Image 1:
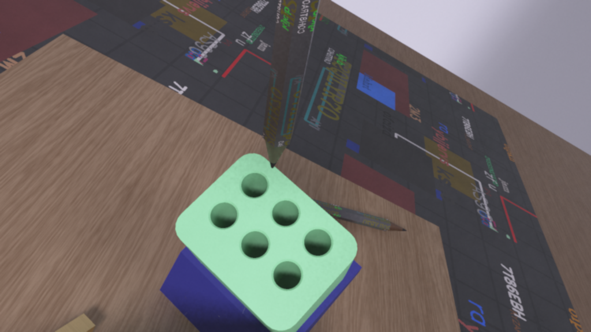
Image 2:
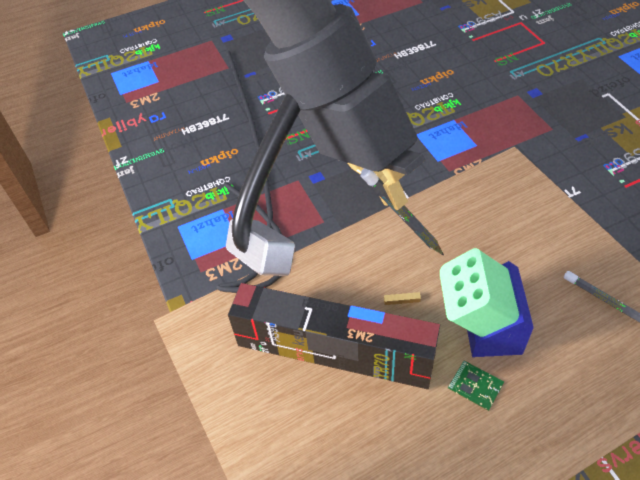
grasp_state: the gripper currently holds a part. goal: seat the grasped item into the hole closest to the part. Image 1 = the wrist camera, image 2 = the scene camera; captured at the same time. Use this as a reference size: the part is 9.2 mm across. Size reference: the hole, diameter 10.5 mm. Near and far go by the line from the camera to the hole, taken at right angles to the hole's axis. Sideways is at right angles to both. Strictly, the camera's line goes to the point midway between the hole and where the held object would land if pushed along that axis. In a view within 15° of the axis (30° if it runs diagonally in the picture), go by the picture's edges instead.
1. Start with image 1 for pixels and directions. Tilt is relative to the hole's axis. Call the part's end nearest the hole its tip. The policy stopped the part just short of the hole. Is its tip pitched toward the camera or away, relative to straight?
Its tip is pitched toward the camera.
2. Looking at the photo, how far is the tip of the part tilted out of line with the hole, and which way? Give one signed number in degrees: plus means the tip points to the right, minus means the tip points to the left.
-7.7°
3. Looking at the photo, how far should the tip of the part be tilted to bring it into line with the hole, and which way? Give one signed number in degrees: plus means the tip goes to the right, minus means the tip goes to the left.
7.7°
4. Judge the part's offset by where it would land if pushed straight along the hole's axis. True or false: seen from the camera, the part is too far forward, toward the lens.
False
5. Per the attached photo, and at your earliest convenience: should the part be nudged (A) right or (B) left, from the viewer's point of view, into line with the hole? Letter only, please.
A
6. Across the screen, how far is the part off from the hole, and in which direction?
3.1 mm to the left
